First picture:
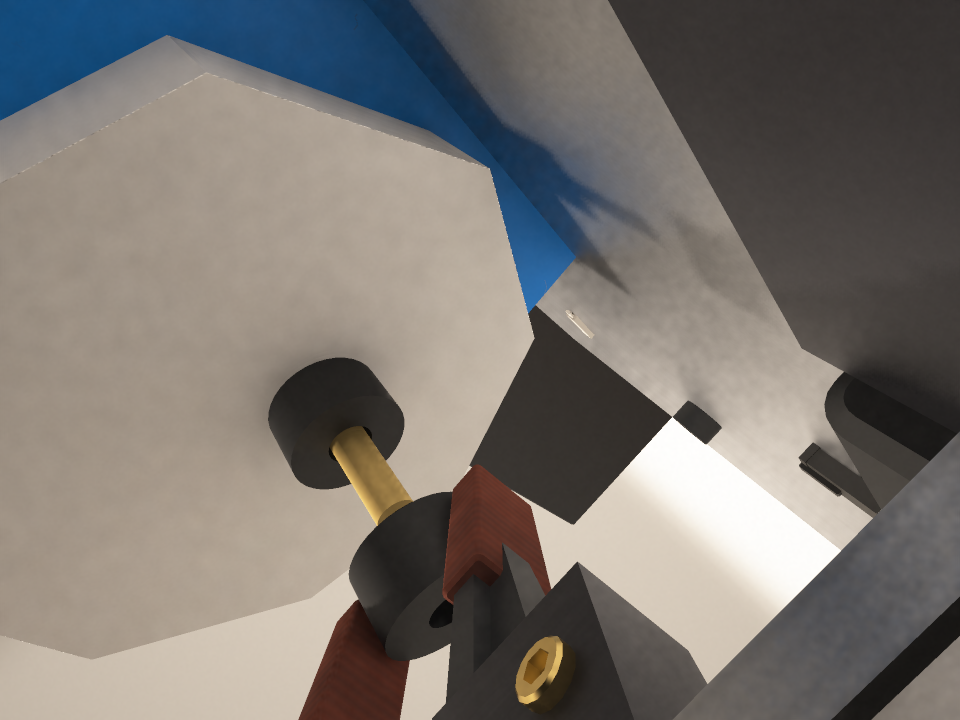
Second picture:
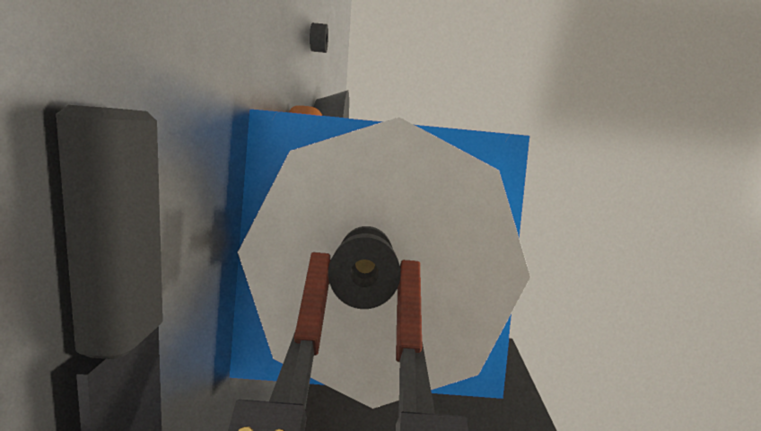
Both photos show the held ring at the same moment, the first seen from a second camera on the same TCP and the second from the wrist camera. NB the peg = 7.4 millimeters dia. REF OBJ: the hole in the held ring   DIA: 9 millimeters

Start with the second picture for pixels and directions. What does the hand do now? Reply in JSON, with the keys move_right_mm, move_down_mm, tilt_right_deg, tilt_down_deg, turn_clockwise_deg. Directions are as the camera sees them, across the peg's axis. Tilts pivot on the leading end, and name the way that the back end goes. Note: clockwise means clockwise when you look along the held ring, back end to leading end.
{"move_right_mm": 0.0, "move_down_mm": -0.1, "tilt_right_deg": 0, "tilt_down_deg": 0, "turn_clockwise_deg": 0}
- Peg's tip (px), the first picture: [396, 515]
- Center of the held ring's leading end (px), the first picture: [414, 543]
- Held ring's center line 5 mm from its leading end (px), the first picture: [428, 566]
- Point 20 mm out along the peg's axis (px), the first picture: [458, 611]
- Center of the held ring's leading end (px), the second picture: [365, 266]
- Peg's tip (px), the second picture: [365, 263]
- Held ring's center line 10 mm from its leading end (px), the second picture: [364, 271]
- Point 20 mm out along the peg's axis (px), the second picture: [364, 273]
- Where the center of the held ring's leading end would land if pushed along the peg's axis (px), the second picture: [365, 263]
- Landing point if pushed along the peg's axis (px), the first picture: [396, 515]
